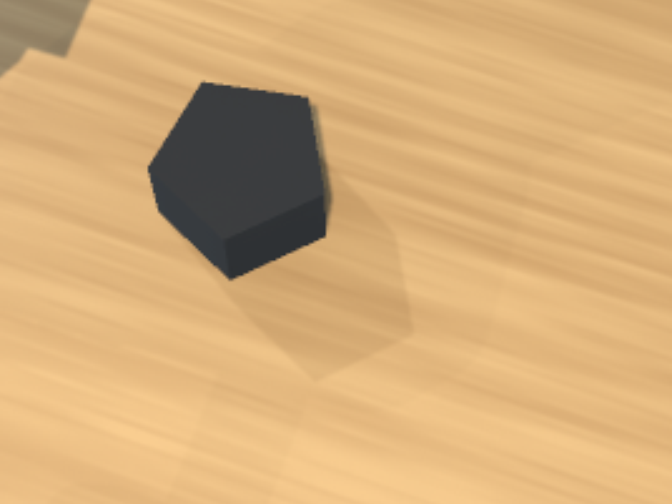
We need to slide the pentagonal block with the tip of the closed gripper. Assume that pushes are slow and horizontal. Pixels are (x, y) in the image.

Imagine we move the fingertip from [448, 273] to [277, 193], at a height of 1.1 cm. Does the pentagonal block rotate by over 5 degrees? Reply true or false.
false
